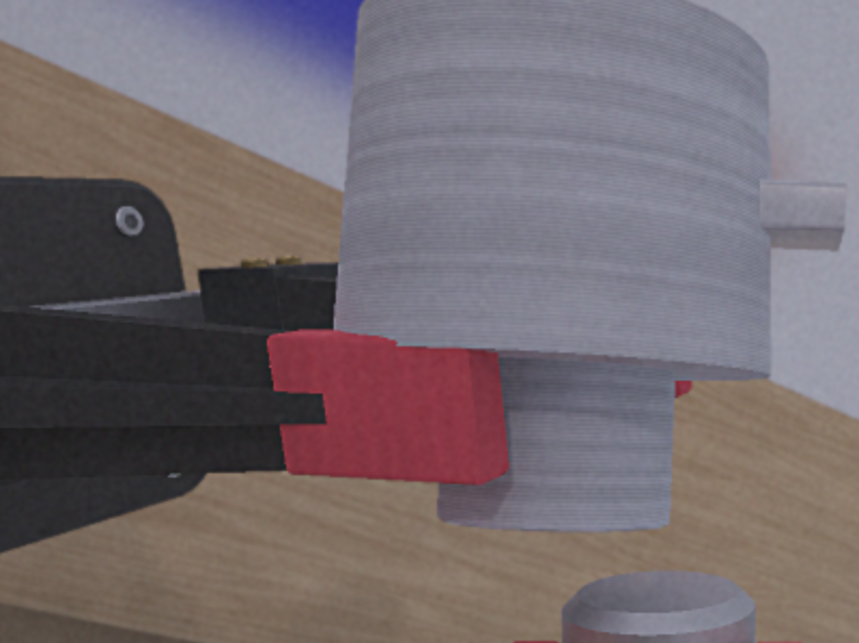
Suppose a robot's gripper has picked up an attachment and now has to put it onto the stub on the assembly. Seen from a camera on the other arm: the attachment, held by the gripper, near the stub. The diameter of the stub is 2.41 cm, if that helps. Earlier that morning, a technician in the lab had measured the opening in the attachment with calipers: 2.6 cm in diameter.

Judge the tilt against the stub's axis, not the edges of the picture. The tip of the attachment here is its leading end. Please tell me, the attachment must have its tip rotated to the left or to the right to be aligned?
To the right.

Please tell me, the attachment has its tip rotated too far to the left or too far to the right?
Too far to the left.

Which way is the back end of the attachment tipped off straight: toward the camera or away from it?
The back end is tipped away from the camera.

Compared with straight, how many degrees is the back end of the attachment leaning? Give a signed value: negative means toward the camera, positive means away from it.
+6°

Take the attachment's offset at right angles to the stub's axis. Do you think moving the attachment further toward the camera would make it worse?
No

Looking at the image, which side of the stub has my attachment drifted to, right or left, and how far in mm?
Left, 12.6 mm
